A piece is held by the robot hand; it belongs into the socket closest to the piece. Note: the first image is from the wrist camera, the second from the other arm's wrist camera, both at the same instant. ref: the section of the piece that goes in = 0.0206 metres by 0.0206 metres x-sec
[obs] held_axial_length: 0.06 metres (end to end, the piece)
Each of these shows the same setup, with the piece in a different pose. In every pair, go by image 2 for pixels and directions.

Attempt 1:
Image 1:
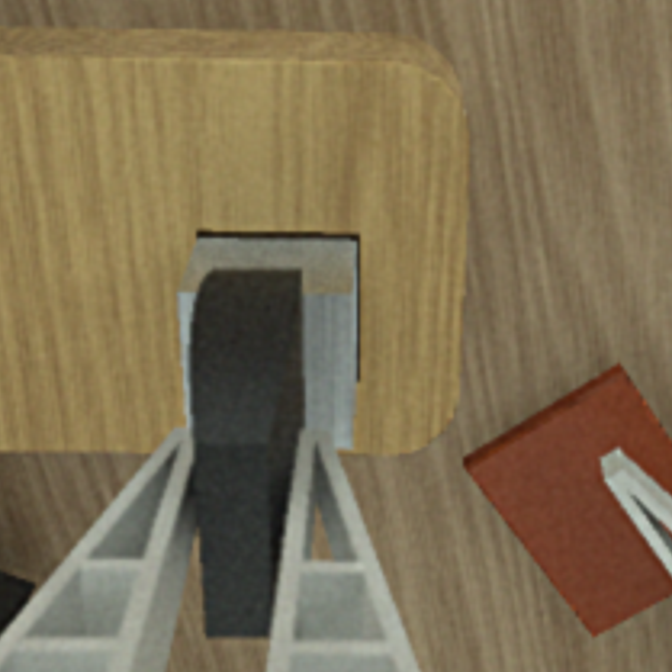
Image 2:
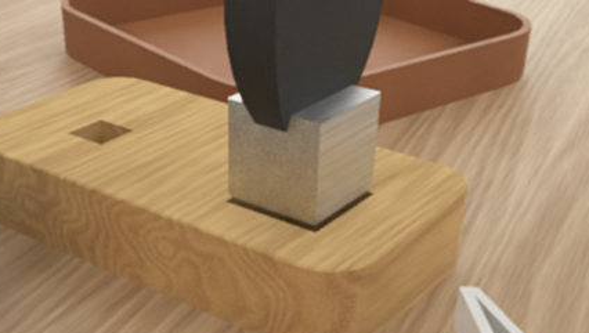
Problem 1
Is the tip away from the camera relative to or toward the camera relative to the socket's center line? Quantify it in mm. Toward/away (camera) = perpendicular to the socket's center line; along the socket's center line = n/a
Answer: 0 mm
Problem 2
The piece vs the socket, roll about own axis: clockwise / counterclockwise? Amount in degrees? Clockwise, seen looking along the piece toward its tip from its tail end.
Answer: 0.0 degrees
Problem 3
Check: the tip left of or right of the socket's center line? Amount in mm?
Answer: 0 mm

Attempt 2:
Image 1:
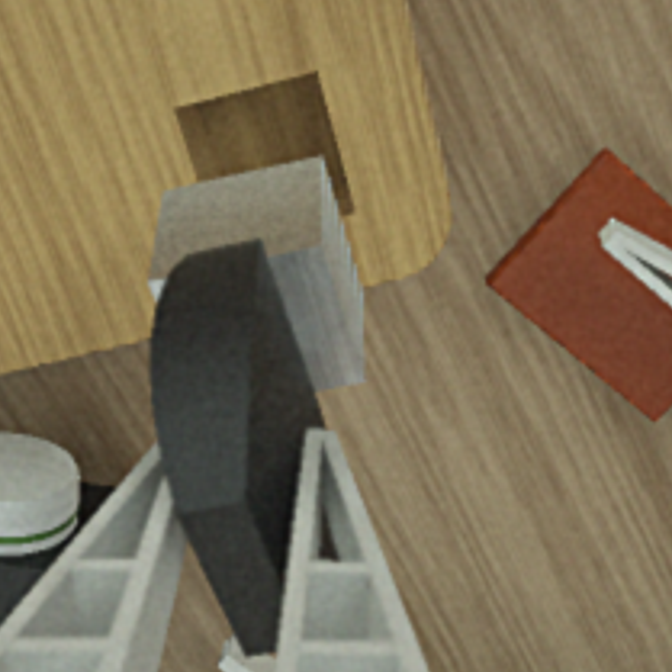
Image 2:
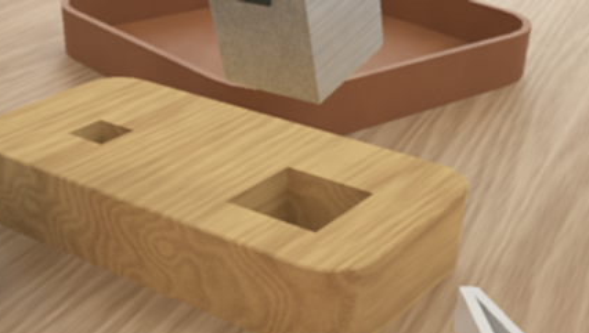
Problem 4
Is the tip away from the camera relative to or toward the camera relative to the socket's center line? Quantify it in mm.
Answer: toward, 3 mm
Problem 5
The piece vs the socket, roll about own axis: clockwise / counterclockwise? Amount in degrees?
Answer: clockwise, 1.0 degrees
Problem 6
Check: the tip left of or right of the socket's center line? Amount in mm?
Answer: 0 mm

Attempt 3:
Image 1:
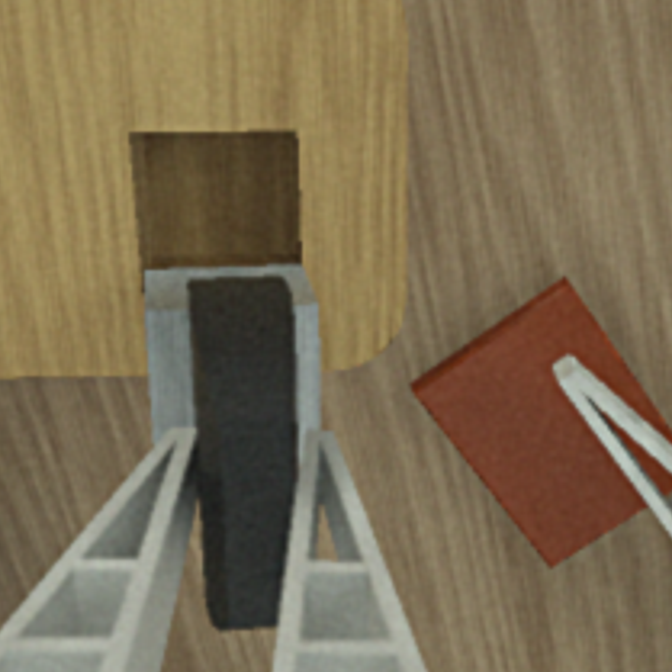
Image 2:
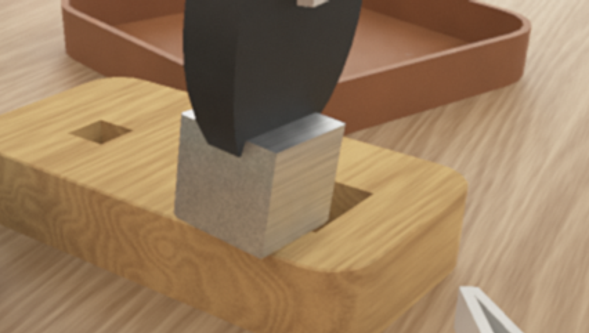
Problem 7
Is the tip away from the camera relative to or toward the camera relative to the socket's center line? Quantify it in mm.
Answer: toward, 14 mm
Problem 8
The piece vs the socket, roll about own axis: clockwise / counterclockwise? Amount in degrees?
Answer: clockwise, 0.7 degrees
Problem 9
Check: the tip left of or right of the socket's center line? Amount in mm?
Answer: left, 9 mm

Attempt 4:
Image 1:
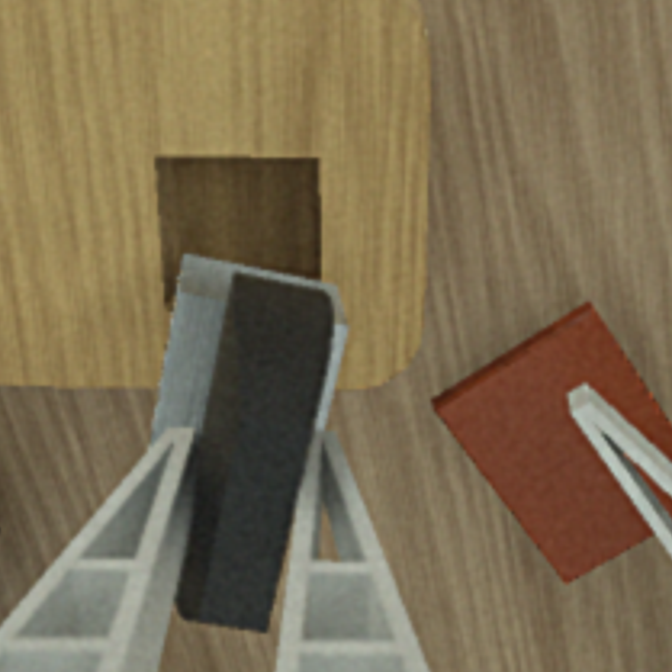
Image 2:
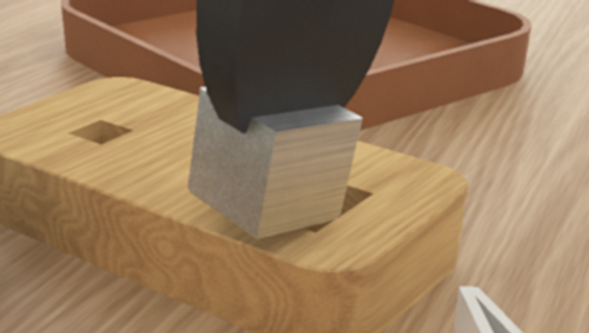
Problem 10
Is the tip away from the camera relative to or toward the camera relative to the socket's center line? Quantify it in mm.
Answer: toward, 11 mm
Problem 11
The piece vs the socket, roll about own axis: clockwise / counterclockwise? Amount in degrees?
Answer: clockwise, 13.2 degrees
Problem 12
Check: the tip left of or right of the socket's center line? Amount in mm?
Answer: left, 7 mm

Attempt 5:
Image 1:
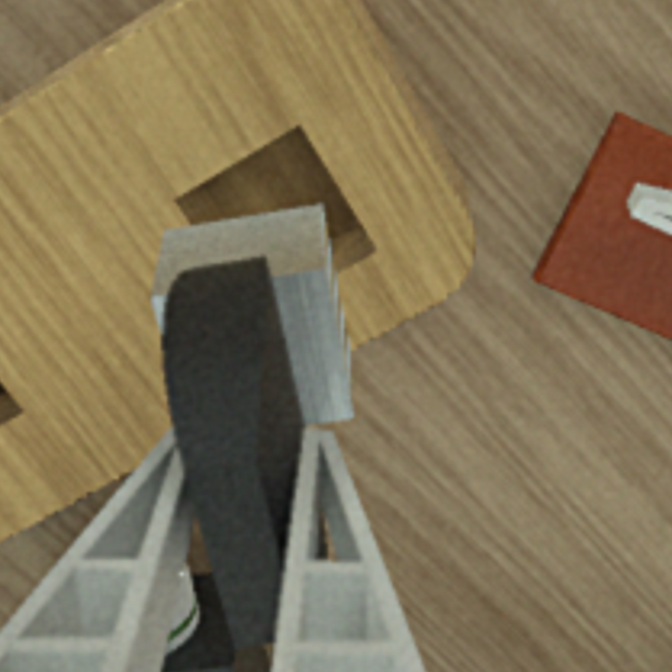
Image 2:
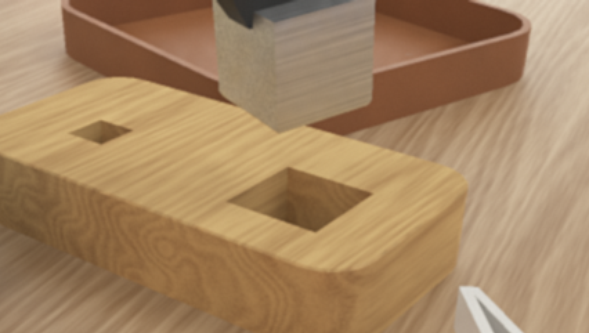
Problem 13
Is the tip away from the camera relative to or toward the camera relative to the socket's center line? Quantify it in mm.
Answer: 0 mm
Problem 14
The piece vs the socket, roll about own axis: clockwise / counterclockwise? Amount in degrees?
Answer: clockwise, 21.5 degrees
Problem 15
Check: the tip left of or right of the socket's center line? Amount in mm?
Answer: left, 2 mm
